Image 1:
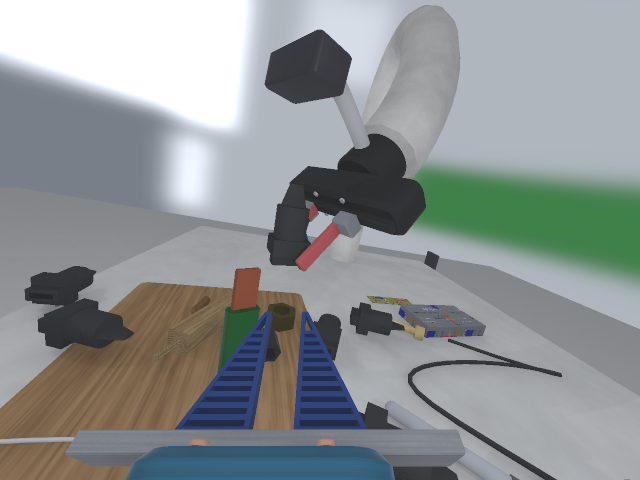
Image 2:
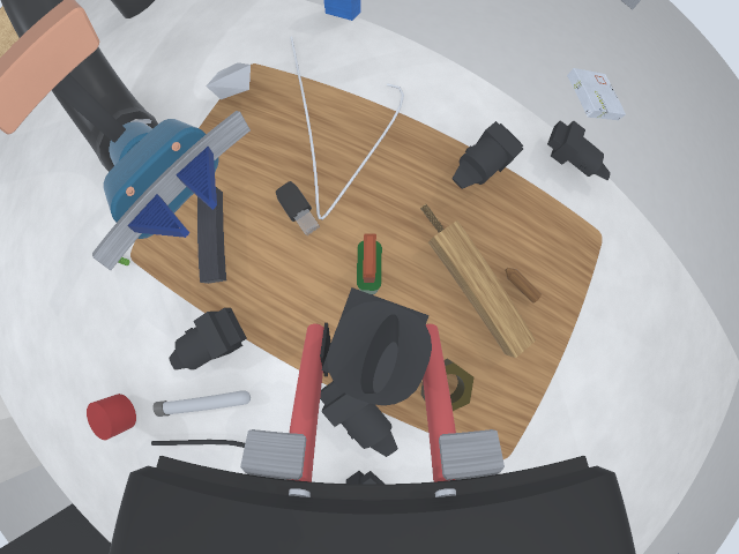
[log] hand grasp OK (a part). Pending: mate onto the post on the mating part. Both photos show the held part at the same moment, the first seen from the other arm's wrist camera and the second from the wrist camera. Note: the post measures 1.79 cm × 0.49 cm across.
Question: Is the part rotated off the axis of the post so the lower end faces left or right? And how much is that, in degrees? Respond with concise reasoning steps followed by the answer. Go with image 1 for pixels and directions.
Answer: Lower end at (285, 263)
50 mm back along its center line: (294, 202)
If it were straight, that would be at (295, 203)
The difference has a component of 1.4 px left
At about 1.29 px/mm, that's 1.4 / 1.29 = 1.1 mm
Its top leans asin(1.1 / 50) = 1° that way, so its lower end points right
=> Right, 1°
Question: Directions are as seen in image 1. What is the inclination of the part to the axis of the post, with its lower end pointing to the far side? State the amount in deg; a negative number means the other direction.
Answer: -1
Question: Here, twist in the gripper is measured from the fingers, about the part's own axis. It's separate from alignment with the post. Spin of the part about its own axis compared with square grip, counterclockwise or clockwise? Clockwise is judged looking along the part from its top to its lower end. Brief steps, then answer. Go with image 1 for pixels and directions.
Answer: Across its lower end, its midline runs from (270, 262) to (299, 264)
Square in the fingers, that would run from (272, 264) to (297, 262)
So it's rolled about 20° clockwise
=> Clockwise
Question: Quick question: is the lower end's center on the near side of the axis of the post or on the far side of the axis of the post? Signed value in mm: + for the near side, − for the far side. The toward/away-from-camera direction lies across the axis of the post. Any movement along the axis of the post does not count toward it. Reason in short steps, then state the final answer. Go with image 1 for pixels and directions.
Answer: Lower end at (285, 263), post at (248, 268)
Gap along the axis ≈ 1.4 mm
Pushed straight on, it lands at (285, 265)
Its miss has a component of 8.1 px to the far side
Scale that way ≈ 0.44 px/mm
Offset = 8.1 / 0.44 = 18.4 mm
=> -18.4
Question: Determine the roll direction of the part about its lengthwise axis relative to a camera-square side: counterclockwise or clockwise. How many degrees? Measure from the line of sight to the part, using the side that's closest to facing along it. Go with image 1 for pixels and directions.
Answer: Counterclockwise, 16°
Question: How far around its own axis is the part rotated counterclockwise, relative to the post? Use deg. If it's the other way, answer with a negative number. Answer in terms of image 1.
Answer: -19
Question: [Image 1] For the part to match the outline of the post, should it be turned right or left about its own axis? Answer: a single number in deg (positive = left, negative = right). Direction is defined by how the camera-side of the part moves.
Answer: -19
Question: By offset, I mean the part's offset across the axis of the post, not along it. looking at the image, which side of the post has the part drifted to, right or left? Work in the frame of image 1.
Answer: right
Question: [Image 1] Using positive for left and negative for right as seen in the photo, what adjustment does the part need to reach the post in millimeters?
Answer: +26.8 mm
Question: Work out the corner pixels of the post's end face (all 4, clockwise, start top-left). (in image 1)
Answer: (236, 268), (258, 266), (260, 268), (238, 270)
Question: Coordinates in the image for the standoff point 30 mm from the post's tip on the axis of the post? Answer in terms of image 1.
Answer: (254, 228)
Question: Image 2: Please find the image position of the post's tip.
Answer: (369, 255)
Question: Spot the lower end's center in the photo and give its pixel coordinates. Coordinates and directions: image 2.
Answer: (373, 337)
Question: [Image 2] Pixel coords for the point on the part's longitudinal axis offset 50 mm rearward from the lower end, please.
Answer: (380, 356)
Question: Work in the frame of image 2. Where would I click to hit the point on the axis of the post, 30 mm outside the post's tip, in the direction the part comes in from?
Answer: (370, 239)
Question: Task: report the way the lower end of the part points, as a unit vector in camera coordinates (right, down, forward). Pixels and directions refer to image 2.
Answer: [-0.03, 0.09, 1.00]
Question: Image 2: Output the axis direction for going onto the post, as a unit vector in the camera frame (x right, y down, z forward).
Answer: [-0.01, 0.07, 1.00]
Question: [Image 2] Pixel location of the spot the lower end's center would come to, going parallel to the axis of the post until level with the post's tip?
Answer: (373, 336)
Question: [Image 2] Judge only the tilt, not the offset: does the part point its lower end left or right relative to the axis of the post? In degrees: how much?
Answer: Left, 1°
